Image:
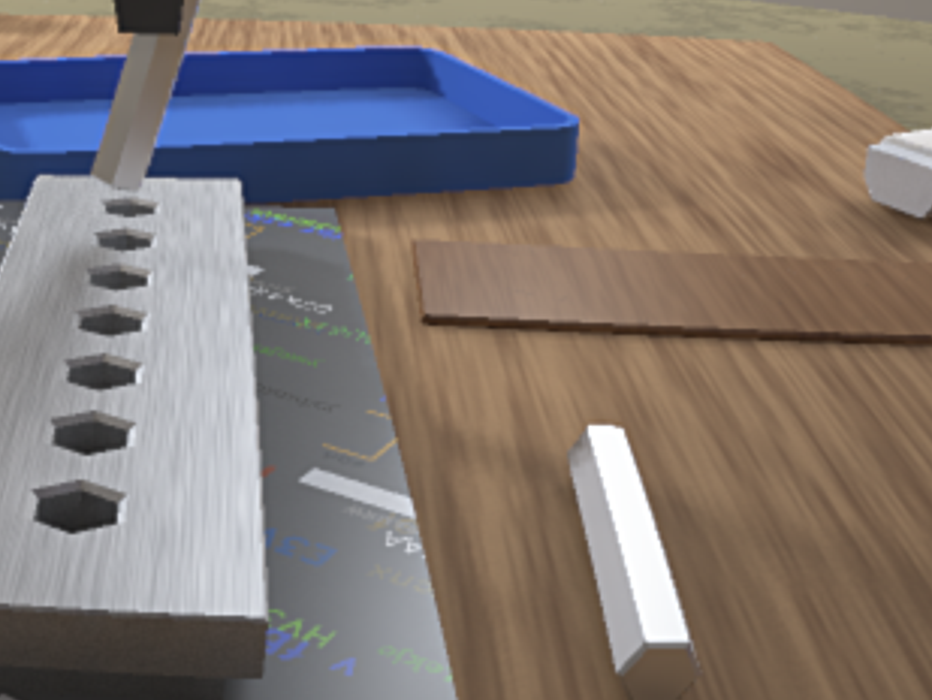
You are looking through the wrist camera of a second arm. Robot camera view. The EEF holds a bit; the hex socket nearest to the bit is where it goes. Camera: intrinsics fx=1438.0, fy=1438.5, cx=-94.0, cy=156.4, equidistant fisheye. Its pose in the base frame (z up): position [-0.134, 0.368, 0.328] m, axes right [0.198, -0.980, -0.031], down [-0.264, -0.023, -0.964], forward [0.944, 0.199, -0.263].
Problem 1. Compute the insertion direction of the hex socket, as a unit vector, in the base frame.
[0.00, 0.00, -1.00]
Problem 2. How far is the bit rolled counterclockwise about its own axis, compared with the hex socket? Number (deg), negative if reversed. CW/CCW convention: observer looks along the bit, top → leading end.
-7
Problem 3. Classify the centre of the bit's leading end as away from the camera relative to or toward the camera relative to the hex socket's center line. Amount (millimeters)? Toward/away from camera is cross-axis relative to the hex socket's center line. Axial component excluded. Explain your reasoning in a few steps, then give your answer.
Leading end at (116, 181), hex socket at (124, 239)
Gap along the axis ≈ 8.7 mm
Pushed straight in, it lands at (115, 232)
Its miss has a component of 7.2 px away from the camera
Scale that way ≈ 1.93 px/mm
Offset = 7.2 / 1.93 = 3.7 mm
Answer: 3.7 mm away
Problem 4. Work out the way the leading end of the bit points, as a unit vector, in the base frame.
[0.02, 0.28, -0.96]
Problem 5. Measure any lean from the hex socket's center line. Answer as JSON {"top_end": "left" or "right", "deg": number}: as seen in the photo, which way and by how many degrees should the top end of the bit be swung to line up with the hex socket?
{"top_end": "left", "deg": 16}
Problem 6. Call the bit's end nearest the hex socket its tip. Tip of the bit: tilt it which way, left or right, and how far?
16° to the right
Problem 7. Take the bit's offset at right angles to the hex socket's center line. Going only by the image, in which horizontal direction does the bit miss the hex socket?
Leftward
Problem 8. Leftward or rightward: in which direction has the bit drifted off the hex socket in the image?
Leftward
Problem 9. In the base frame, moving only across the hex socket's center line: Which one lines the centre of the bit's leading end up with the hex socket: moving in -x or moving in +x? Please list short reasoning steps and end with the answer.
Move right ≈ 1.5 mm, along [0.05, -1.00, 0.00]
Move away from the camera ≈ -3.7 mm, along [1.00, 0.05, 0.00]
x: 1.5 × 0.05 + -3.7 × 1.0 = -3.6 mm
Answer: -x
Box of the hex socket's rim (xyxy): [96, 230, 152, 249]
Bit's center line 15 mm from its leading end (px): (142, 97)
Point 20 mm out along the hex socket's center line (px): (126, 120)
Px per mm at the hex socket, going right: 6.1
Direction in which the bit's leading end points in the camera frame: [-0.24, 0.91, 0.32]
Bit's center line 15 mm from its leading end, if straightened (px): (116, 92)
